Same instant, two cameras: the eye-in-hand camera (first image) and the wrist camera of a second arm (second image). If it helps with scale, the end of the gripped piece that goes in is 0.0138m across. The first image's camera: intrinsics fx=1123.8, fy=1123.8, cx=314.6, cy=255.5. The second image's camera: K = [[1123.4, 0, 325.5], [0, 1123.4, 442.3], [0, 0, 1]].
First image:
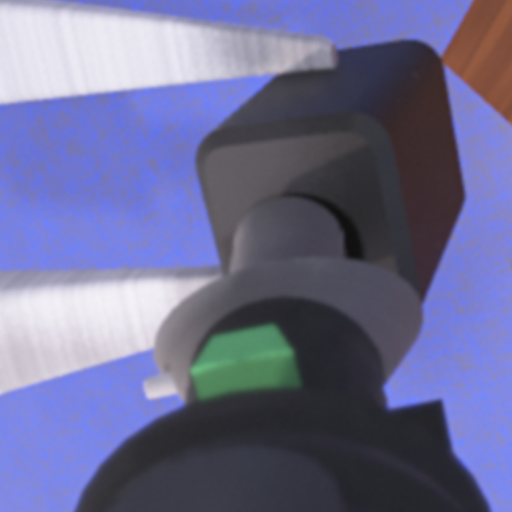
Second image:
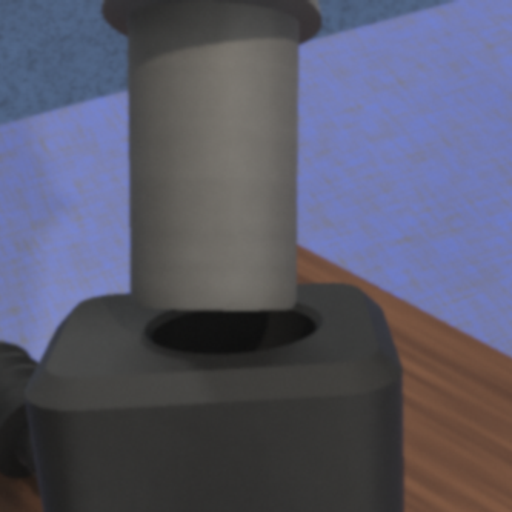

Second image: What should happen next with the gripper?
Swing the gripped piece's rear end 5 degrees left and 15 degrees closer to the camera, pivoting on its leading end. Shift the gripped piece 2 mm right and 1 mm farther from the camera. Then slide it straight in.
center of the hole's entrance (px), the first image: (306, 249)
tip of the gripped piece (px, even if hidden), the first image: (289, 245)
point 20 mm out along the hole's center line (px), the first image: (257, 321)
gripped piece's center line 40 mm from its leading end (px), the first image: (286, 425)
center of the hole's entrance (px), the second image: (233, 323)
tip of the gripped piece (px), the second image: (214, 307)
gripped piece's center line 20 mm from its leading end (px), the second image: (213, 59)
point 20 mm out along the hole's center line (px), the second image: (215, 79)
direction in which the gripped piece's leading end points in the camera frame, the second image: [-0.01, 0.99, 0.15]
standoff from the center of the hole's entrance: 2 mm
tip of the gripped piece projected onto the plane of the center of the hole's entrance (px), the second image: (215, 330)
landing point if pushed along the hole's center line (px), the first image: (293, 239)
